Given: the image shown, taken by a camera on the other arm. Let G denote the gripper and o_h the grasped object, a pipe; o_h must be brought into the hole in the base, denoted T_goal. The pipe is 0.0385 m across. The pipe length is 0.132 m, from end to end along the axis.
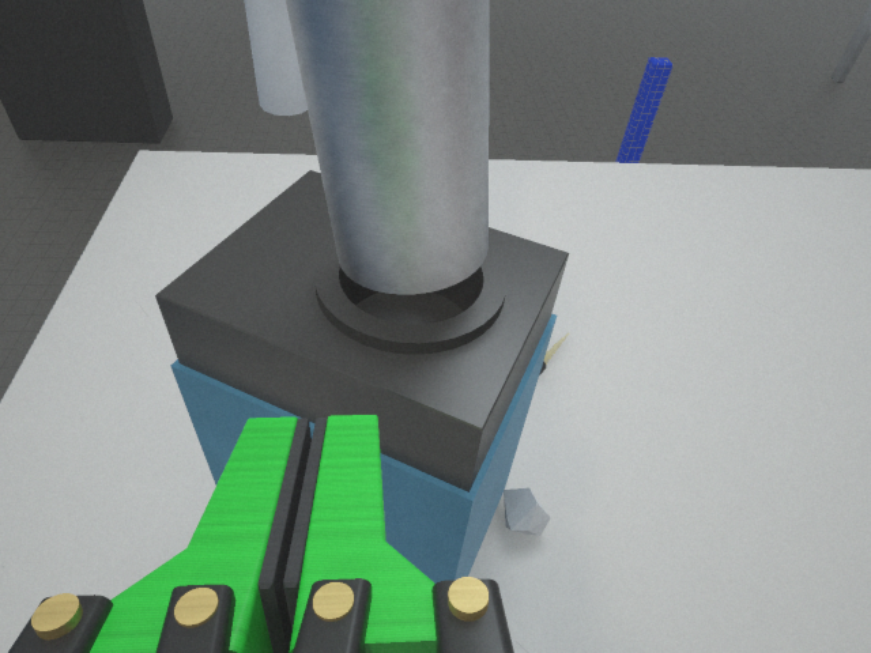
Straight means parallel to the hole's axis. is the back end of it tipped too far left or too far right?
left

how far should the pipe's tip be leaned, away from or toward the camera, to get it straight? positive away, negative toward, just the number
+3°

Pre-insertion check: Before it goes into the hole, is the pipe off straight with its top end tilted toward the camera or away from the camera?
Its top end is tilted 3° away from the camera.

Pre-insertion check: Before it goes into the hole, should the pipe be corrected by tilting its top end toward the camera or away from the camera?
Its top end should be tilted 3° toward the camera.
